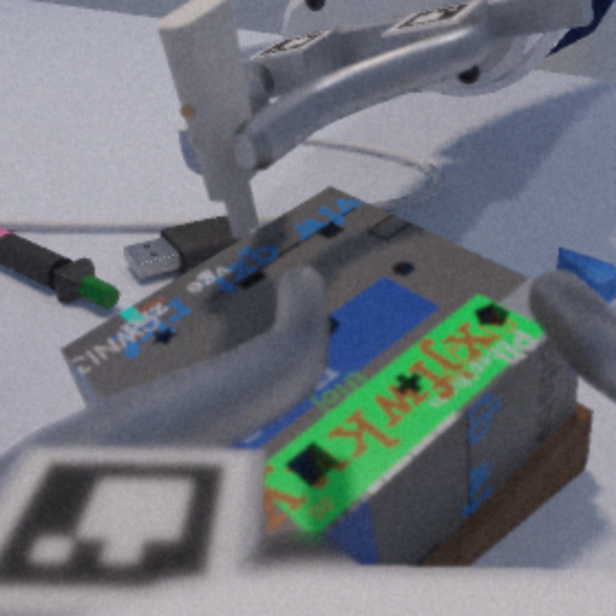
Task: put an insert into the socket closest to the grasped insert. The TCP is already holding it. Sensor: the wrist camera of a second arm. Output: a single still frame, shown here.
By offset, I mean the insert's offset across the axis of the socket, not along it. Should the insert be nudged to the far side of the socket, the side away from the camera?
No
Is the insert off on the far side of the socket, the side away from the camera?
Yes
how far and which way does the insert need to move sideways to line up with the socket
1 mm left
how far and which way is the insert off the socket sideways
1 mm right
